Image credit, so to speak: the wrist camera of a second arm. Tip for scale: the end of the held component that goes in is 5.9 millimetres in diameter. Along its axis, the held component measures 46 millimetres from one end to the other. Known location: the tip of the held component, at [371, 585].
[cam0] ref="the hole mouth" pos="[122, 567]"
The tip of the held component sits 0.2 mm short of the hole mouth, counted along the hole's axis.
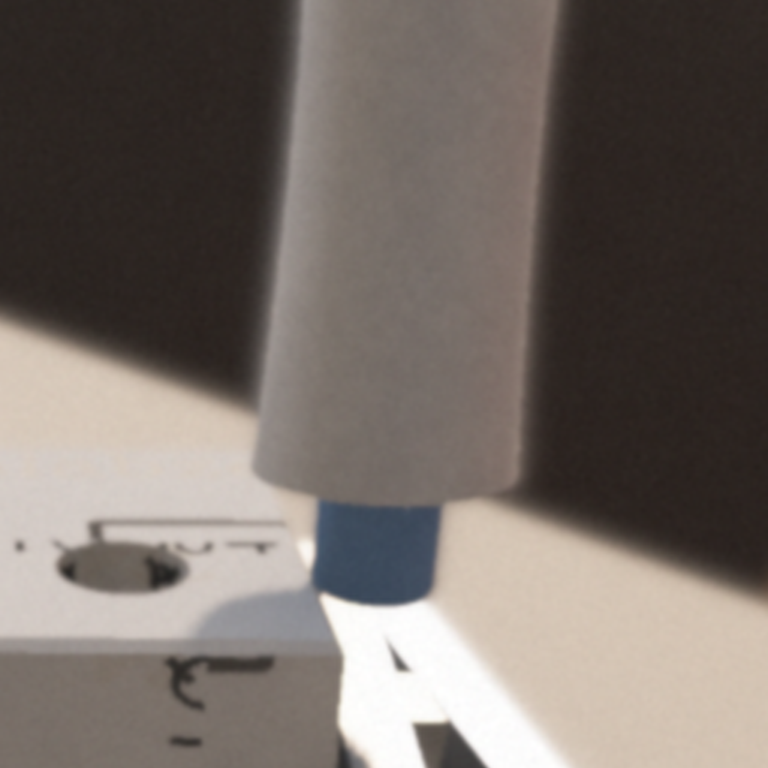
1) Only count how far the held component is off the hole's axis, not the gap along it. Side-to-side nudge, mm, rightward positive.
-12.1 mm

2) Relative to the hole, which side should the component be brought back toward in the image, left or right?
Left

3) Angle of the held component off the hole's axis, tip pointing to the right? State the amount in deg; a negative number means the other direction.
0

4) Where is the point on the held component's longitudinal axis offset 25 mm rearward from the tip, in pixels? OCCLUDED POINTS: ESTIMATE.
[424, 48]

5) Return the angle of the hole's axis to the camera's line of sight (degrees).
66°

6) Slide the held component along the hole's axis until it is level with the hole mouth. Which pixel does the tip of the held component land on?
[371, 588]
